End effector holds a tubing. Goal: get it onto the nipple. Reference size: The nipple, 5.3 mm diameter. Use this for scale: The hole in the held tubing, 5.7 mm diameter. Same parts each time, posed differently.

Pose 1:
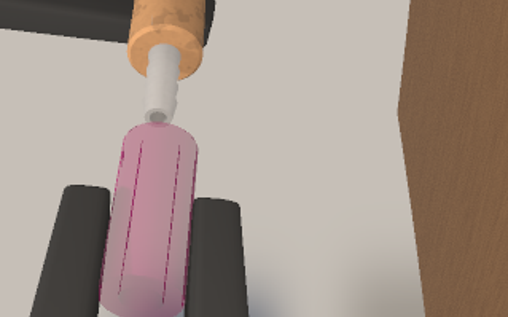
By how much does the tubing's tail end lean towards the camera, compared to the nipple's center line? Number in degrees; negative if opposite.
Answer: -0.2
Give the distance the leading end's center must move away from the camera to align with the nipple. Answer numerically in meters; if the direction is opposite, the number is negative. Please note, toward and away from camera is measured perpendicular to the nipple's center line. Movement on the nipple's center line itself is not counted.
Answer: -0.001
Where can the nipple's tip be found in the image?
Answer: x=158, y=118
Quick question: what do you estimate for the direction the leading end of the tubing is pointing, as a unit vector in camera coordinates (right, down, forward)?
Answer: [0.04, -0.57, 0.82]

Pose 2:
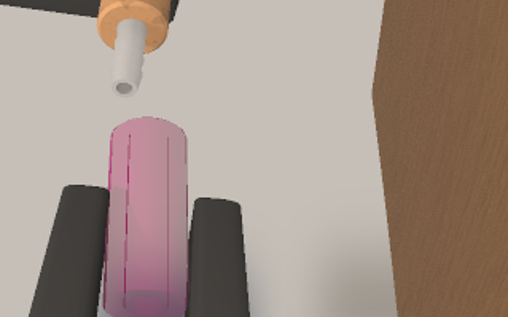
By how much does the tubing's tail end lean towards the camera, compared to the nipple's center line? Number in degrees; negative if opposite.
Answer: -6.9
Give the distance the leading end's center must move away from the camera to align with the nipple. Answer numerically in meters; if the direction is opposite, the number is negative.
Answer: 0.004
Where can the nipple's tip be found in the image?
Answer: x=124, y=88
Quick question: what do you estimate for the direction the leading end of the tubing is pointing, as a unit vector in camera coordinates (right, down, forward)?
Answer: [-0.04, -0.69, 0.72]

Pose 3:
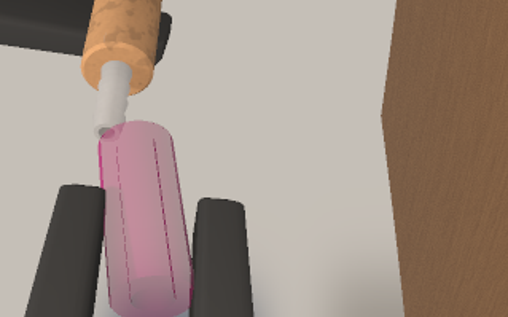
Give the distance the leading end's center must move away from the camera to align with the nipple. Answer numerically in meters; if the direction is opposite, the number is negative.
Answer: 0.005
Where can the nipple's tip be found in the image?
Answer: x=106, y=133
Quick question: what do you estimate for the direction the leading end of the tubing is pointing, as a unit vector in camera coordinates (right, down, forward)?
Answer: [-0.15, -0.59, 0.80]

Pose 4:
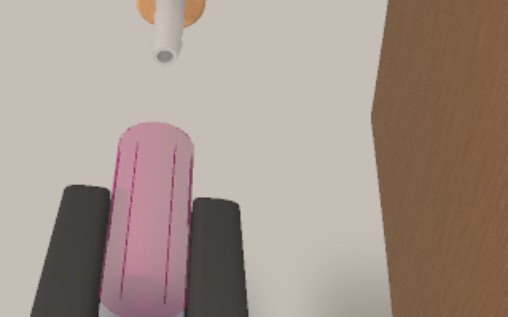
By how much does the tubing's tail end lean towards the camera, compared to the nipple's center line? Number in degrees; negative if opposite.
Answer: 0.2
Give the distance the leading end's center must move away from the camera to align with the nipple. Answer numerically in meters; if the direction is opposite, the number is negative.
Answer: 0.000
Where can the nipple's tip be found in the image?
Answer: x=165, y=56
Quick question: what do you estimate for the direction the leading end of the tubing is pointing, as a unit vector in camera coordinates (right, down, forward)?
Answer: [0.01, -0.57, 0.82]

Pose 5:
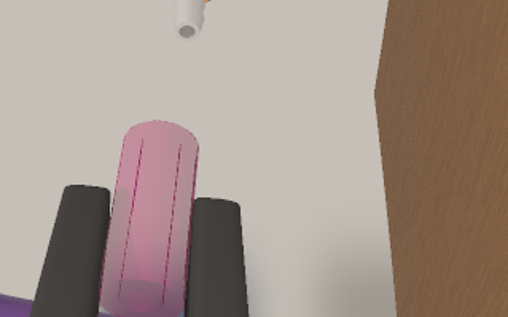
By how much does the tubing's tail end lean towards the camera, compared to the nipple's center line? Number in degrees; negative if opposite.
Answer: -1.3
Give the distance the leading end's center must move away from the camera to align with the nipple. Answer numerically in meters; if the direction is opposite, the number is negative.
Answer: -0.003
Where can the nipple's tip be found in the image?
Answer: x=187, y=31
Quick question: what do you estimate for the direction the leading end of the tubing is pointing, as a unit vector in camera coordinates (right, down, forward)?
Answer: [0.05, -0.61, 0.79]

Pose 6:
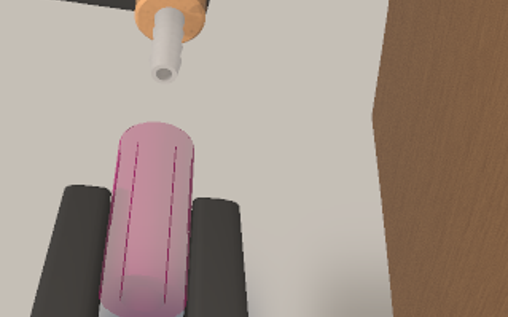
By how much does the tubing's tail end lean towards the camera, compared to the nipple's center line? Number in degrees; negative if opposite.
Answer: 0.0
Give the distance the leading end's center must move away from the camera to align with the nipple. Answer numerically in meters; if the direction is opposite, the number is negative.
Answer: 0.000
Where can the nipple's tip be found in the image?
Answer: x=164, y=74
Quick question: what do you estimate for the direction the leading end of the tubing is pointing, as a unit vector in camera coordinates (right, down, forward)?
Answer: [0.01, -0.57, 0.82]

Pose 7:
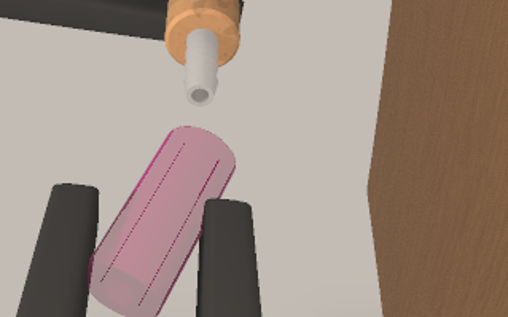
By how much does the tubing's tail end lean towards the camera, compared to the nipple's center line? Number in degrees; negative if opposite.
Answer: -5.7
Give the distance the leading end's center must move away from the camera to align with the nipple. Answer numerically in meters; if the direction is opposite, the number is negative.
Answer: -0.004
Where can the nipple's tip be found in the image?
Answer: x=200, y=95
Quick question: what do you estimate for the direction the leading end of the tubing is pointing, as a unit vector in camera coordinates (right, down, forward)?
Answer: [0.36, -0.53, 0.77]

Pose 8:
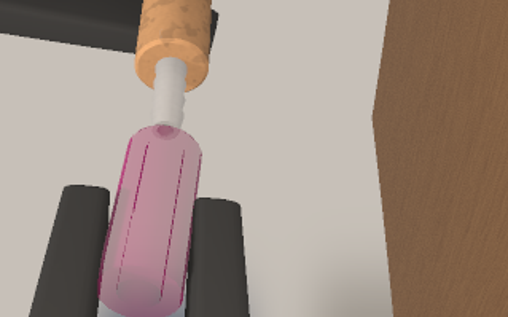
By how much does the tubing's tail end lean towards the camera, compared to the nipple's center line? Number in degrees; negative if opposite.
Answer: 4.6
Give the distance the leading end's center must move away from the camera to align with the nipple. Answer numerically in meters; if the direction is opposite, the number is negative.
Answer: 0.001
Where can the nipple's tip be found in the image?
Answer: x=165, y=130
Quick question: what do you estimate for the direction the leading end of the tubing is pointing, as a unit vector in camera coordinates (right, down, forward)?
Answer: [0.07, -0.50, 0.86]
